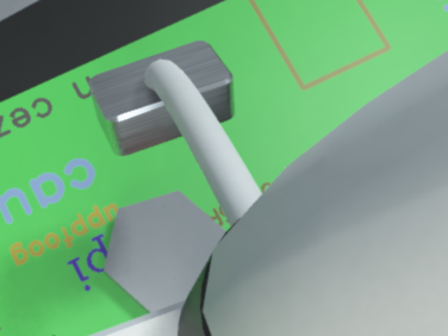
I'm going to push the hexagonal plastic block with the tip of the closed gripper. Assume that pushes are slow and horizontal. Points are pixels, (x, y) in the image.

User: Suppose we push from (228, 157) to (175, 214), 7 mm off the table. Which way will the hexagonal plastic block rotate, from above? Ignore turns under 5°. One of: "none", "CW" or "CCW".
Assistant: CCW
